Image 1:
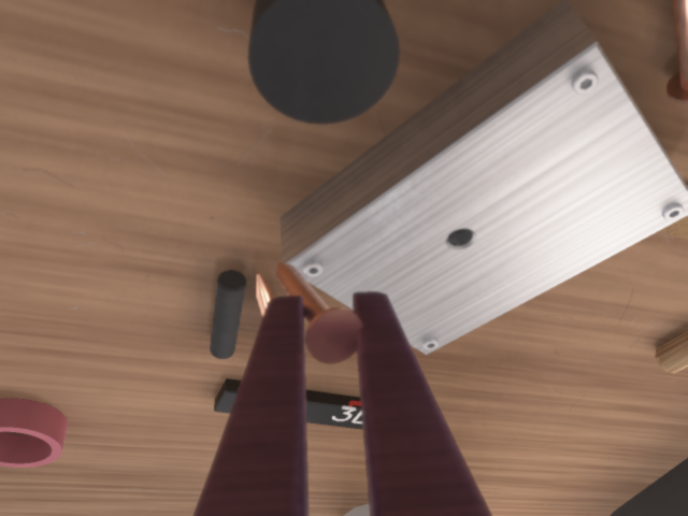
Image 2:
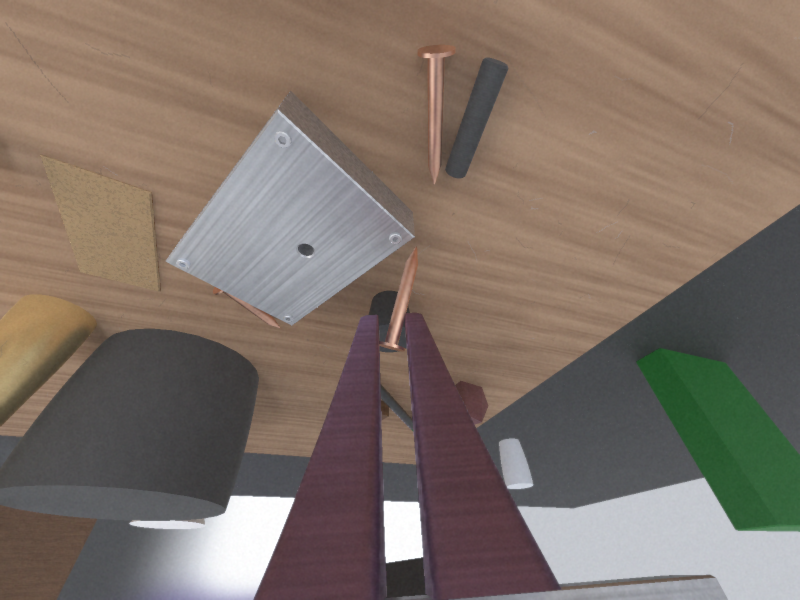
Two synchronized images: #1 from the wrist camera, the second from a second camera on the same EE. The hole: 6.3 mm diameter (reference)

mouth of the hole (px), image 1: [461, 239]
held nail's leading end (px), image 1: [278, 264]
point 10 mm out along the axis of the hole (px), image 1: [470, 269]
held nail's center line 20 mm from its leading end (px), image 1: [302, 294]
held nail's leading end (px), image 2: [416, 246]
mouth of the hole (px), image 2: [305, 250]
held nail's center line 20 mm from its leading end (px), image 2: [404, 293]
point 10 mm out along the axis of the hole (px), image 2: [301, 267]
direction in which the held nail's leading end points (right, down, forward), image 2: [0.24, -0.94, 0.24]
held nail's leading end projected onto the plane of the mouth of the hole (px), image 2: [416, 244]
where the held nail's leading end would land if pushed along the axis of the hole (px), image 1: [278, 259]
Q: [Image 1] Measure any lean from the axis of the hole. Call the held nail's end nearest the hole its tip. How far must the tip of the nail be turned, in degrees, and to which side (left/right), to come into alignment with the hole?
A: 19 degrees, right
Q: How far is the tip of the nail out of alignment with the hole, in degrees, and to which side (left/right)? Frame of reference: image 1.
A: 19 degrees, left
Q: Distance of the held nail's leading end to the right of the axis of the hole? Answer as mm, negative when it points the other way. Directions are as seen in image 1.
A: -44.7
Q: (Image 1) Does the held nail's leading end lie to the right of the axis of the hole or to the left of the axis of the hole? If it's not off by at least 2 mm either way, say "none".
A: left
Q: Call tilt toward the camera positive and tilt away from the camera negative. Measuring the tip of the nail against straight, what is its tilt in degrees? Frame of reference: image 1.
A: -25°
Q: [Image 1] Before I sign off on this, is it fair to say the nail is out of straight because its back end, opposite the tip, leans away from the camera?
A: No
